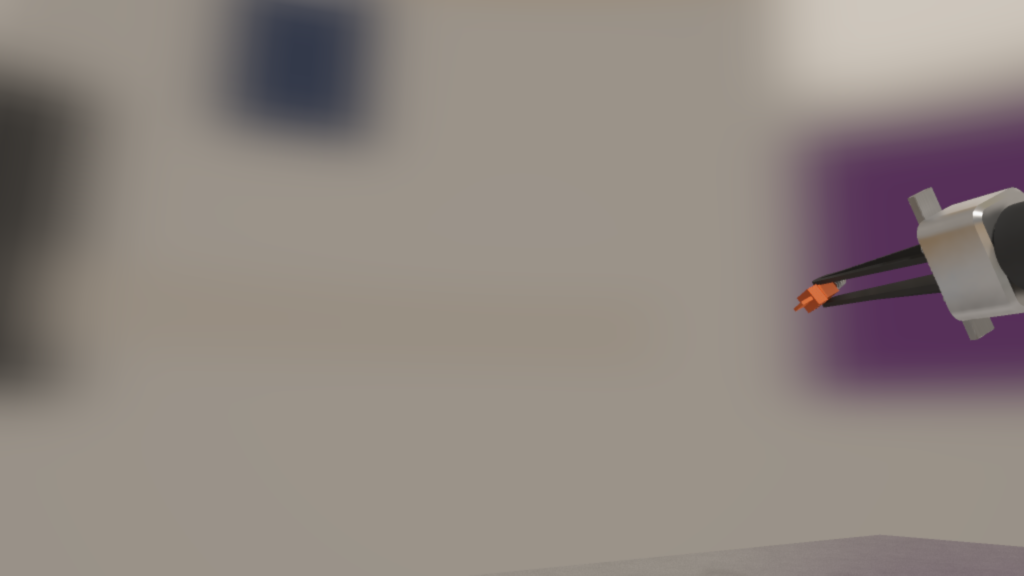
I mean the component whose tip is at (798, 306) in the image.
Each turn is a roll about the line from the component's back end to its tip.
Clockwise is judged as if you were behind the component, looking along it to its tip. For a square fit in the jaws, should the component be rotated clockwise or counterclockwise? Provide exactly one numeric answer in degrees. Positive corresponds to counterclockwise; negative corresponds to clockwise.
20
